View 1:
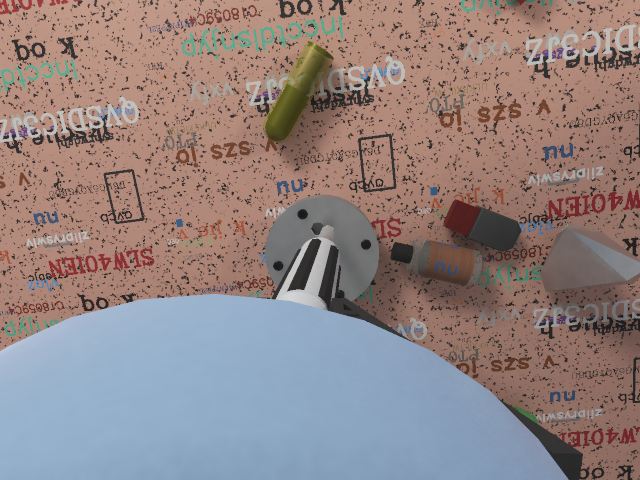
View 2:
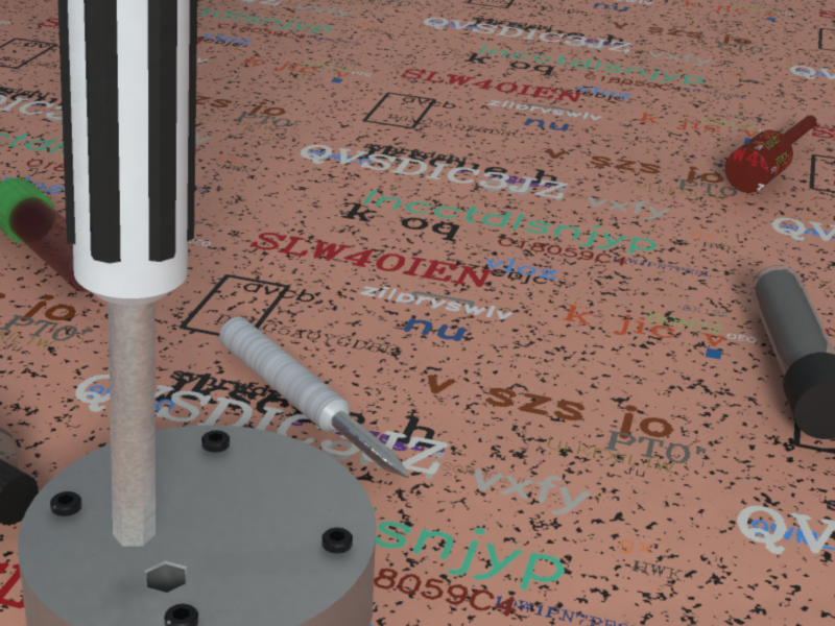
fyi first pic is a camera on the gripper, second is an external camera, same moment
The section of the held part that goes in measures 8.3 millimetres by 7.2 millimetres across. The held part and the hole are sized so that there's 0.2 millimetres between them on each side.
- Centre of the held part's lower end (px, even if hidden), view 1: [328, 231]
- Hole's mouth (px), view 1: [317, 229]
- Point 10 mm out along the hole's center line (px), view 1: [317, 232]
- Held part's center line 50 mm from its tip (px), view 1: [321, 252]
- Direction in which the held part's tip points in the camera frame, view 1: [0.09, -0.23, 0.97]
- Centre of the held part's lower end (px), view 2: [134, 536]
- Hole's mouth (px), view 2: [166, 576]
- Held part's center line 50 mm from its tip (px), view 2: [131, 317]
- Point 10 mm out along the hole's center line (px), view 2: [163, 537]
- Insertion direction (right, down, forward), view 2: [-0.05, 0.87, 0.49]
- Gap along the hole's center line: 0.80 cm
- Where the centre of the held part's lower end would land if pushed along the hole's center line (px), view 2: [136, 567]
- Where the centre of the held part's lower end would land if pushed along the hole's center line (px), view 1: [328, 228]

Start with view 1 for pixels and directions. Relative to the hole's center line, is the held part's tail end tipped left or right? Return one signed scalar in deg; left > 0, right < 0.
+2

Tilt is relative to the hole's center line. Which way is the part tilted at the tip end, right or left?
Right

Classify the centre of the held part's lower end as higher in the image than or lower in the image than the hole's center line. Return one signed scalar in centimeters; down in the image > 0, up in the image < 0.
-0.03

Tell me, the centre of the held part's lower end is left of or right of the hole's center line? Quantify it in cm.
Right, 0.68 cm

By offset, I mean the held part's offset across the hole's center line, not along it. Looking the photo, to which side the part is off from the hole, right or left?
Right

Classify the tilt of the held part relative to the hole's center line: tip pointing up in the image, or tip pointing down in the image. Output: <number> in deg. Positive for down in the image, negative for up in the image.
-2

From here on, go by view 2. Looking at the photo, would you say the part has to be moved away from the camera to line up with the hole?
No

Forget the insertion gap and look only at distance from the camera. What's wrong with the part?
Too far from the camera.
